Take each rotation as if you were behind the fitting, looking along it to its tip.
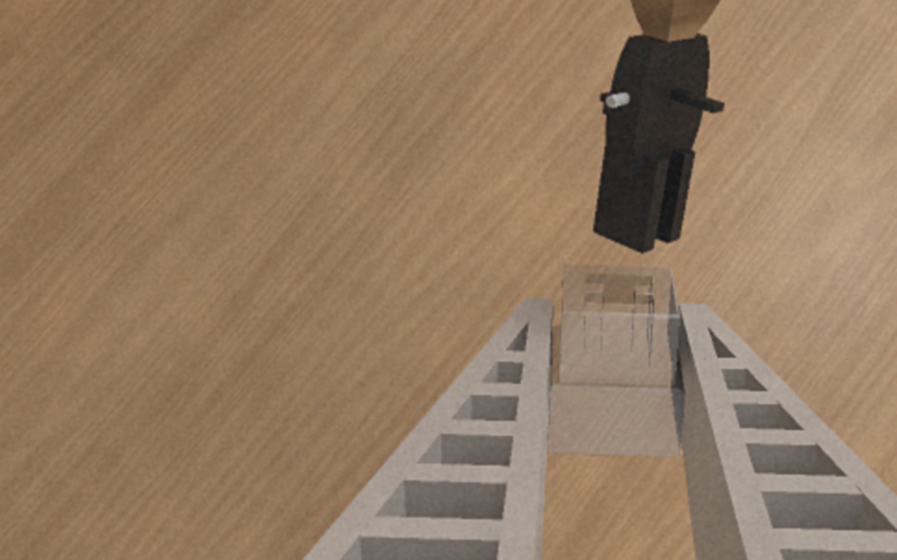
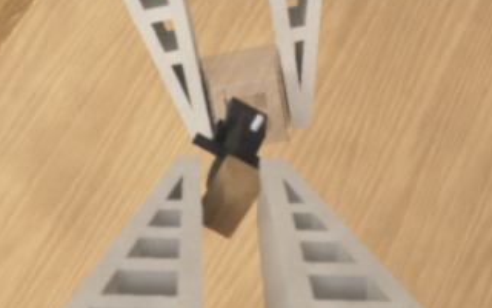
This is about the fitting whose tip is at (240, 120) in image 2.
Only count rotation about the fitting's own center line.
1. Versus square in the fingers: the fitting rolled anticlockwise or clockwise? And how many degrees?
27° clockwise

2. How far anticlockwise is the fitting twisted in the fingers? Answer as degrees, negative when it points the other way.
-27
